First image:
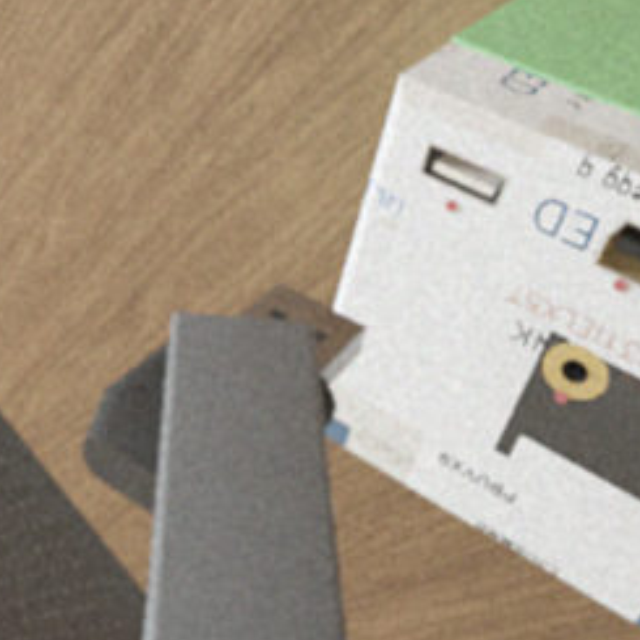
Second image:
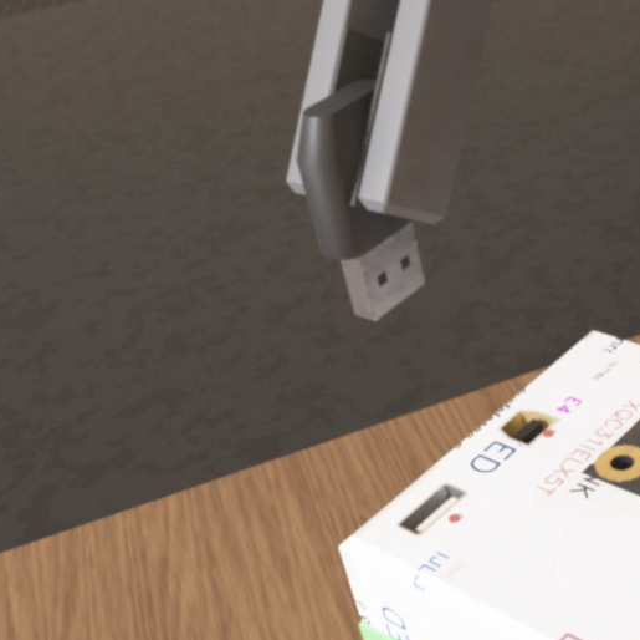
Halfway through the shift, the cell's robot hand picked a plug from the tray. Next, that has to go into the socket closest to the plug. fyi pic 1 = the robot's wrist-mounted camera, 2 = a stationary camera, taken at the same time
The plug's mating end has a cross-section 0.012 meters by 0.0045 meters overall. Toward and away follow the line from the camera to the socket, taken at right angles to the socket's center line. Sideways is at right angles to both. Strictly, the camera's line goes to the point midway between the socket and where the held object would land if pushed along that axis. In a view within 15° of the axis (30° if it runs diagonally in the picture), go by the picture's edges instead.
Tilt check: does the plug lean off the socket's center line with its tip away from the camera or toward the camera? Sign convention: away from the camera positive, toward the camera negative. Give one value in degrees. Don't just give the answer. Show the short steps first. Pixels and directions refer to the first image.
If it were straight, the plug would be seen about 43° from end-on
It's seen about 43° from end-on
Its back end leans 43 - 43 = 0°
Answer: 0

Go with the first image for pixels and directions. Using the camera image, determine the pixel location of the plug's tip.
x=319, y=317

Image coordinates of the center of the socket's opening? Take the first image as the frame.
x=462, y=175

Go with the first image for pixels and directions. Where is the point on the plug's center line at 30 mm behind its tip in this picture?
x=157, y=463

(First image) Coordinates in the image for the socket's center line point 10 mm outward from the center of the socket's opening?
x=433, y=200

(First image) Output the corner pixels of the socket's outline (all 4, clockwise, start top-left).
x=430, y=143, x=506, y=178, x=495, y=207, x=420, y=172

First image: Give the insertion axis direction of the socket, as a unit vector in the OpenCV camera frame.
[0.57, -0.46, 0.68]

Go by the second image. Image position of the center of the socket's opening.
x=432, y=509

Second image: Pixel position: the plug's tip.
x=390, y=299

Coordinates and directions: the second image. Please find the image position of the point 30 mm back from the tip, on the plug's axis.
x=347, y=119

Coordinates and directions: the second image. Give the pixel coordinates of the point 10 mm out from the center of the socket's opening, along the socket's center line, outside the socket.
x=421, y=464

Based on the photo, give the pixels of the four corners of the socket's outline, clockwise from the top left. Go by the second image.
x=398, y=525, x=445, y=483, x=465, y=493, x=418, y=535

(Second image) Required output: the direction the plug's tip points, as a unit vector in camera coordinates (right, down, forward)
[0.15, 0.83, 0.54]

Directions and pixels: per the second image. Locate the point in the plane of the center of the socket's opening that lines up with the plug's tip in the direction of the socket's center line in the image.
x=441, y=506

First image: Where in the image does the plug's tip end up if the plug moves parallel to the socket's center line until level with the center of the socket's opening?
x=467, y=184
